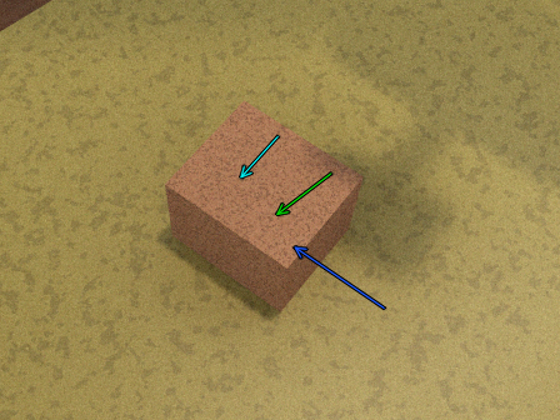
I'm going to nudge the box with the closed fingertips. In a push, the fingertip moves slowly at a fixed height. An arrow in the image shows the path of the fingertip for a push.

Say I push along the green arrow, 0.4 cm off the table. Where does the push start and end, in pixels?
From (330, 173) to (277, 214)

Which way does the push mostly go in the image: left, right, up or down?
left

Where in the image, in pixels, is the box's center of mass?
(262, 207)

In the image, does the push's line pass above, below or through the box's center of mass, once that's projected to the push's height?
Through it

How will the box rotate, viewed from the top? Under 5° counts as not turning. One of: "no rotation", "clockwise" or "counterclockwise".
no rotation
